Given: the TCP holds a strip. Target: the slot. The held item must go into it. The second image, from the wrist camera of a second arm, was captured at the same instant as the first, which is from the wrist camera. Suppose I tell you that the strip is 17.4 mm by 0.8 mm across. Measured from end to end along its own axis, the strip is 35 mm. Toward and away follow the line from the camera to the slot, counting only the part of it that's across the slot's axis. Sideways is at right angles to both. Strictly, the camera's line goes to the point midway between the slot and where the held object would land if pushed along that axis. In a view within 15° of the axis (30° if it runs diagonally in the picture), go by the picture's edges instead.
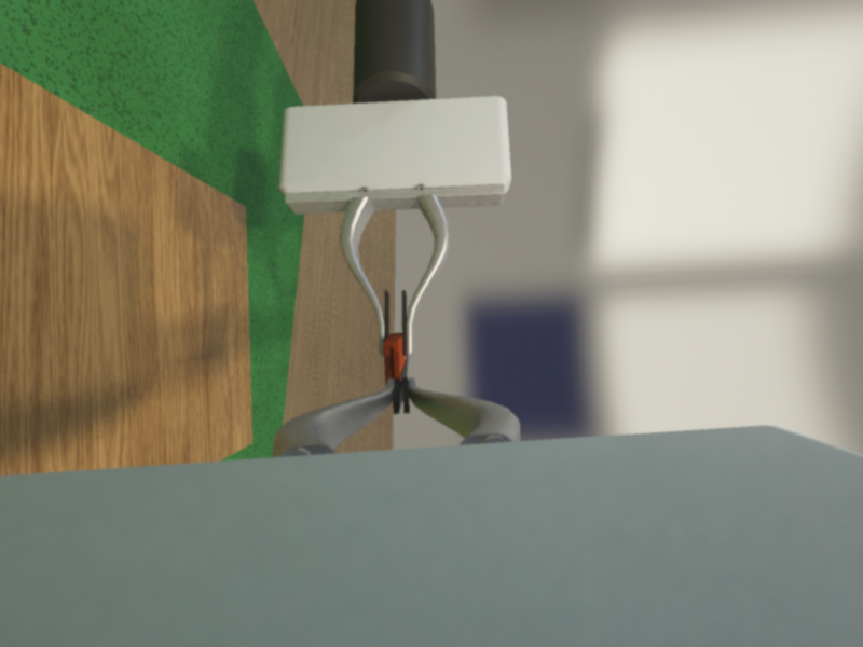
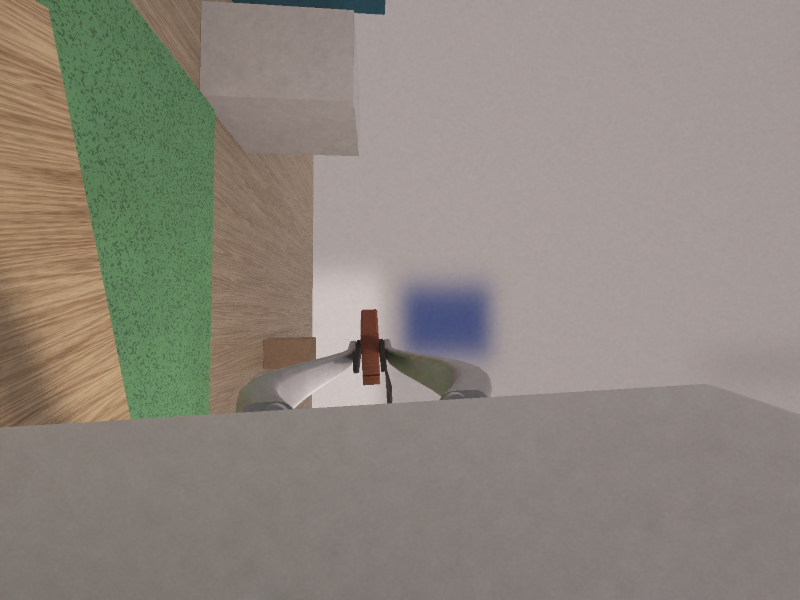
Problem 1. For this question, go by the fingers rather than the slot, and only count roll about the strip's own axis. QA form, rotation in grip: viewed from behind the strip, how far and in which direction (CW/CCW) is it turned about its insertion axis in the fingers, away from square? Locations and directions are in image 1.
6° CW
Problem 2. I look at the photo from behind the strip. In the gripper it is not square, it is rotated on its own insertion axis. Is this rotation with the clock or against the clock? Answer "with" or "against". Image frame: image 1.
with
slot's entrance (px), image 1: (391, 364)
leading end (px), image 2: (388, 375)
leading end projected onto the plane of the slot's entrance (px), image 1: (407, 368)
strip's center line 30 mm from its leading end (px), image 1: (401, 388)
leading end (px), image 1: (406, 371)
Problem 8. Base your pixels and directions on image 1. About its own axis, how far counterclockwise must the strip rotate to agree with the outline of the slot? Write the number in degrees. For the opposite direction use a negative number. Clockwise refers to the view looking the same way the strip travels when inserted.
6
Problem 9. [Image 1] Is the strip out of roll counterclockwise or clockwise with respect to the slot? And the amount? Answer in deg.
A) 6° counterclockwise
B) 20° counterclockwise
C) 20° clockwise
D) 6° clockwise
D
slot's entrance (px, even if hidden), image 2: (371, 369)
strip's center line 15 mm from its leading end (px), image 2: (389, 398)
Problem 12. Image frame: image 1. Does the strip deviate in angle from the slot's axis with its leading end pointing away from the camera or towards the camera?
away
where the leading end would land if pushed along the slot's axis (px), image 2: (387, 365)
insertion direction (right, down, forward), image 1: [0.04, -0.15, 0.99]
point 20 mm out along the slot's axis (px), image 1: (385, 375)
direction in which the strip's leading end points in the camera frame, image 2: [-0.03, -0.92, -0.39]
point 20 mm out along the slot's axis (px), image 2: (372, 400)
